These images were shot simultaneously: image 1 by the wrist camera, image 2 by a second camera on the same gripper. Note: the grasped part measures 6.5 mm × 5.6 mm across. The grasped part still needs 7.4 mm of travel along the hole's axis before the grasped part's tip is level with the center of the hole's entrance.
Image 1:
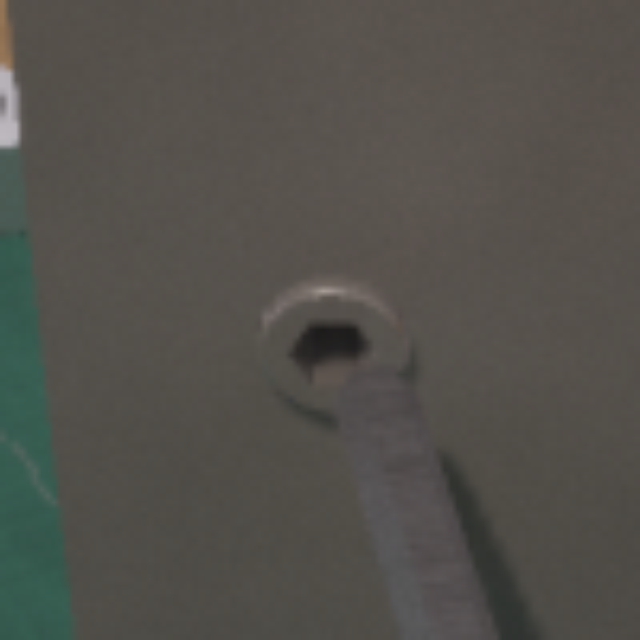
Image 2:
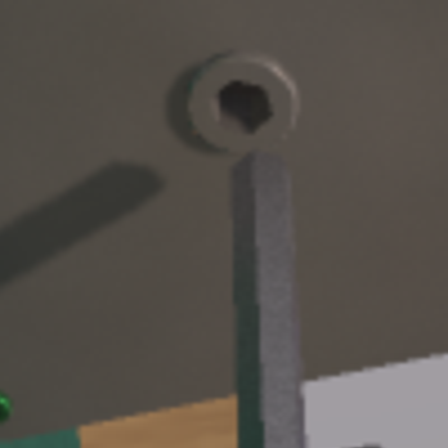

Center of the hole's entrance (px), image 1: (333, 354)
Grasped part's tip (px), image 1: (373, 394)
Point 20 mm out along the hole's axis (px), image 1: (316, 508)
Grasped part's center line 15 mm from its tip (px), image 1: (409, 511)
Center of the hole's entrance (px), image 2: (241, 107)
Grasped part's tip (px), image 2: (260, 169)
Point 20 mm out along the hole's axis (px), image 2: (234, 211)
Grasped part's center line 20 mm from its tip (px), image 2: (266, 316)
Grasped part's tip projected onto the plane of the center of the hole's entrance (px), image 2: (262, 132)
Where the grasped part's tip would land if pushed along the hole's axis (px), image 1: (377, 340)
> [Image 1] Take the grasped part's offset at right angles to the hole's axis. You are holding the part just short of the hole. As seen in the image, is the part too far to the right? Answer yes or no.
Yes
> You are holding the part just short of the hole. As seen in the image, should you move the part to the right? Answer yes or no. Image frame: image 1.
No
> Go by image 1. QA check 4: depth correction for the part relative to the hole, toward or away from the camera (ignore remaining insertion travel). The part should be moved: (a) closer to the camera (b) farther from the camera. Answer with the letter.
b
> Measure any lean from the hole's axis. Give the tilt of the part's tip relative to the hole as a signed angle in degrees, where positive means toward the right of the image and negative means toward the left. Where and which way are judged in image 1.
-13°
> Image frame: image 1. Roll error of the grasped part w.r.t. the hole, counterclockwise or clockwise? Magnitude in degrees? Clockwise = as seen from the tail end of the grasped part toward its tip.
0°
